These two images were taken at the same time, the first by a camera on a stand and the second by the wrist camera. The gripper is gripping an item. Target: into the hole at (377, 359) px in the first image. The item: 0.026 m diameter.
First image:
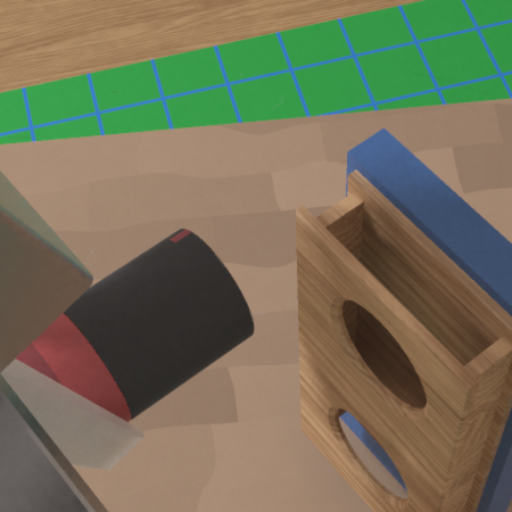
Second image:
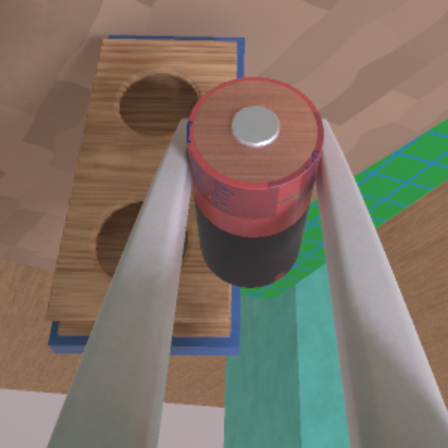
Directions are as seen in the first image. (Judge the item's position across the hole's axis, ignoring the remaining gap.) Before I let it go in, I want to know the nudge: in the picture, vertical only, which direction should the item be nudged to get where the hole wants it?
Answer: Down
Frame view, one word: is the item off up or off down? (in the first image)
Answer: up
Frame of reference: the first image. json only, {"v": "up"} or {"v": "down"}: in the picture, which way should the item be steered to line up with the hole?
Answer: {"v": "down"}
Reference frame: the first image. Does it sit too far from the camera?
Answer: Yes.
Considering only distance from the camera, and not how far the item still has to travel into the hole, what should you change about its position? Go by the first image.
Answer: Move it closer to the camera
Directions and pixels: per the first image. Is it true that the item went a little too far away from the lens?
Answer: Yes
